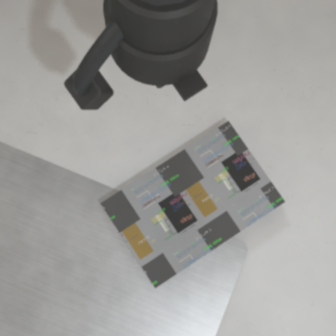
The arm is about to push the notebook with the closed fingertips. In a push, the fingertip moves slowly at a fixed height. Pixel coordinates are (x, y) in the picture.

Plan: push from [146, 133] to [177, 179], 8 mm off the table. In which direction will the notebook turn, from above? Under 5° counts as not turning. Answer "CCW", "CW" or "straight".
straight
